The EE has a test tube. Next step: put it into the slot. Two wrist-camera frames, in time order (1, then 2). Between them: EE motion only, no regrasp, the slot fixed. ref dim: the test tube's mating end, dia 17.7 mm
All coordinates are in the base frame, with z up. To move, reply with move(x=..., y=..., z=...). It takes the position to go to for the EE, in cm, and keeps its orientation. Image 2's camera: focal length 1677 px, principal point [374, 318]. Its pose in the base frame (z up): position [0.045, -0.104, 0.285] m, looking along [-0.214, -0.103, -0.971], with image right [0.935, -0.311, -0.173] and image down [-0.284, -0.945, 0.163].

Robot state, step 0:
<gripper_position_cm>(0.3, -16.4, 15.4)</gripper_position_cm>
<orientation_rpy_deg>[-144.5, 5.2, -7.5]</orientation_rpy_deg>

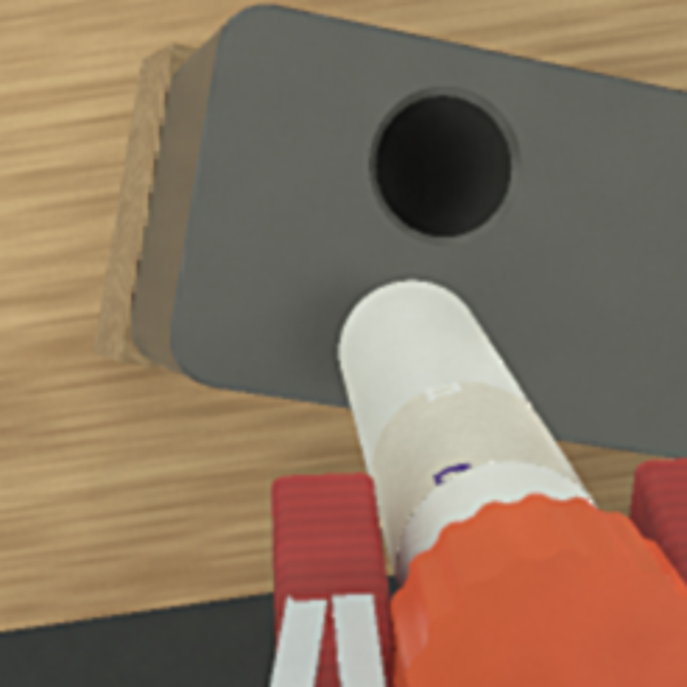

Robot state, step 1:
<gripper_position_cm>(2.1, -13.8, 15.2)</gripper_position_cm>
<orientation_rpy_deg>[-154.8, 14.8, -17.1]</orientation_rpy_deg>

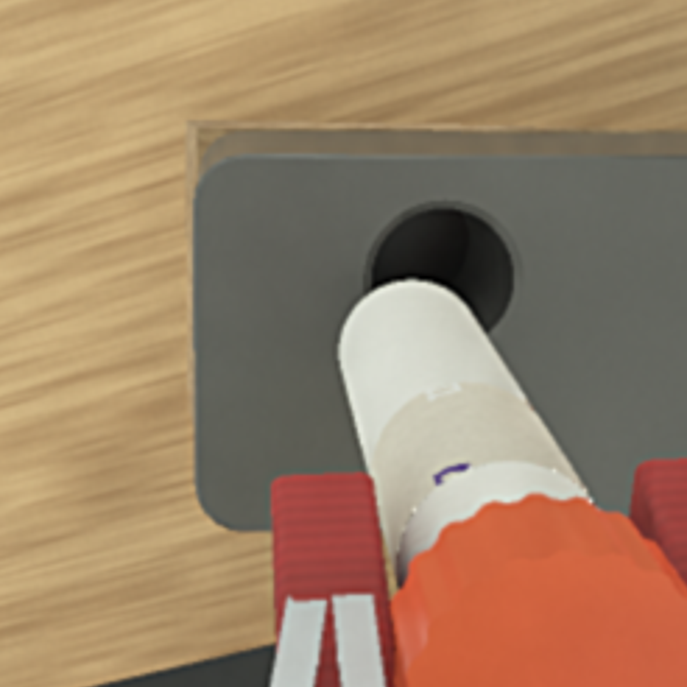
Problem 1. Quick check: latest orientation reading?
[-154.8, 14.8, -17.1]
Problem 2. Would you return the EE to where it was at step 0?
move(x=0.3, y=-16.4, z=15.4)
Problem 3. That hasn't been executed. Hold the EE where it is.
move(x=2.1, y=-13.8, z=15.2)
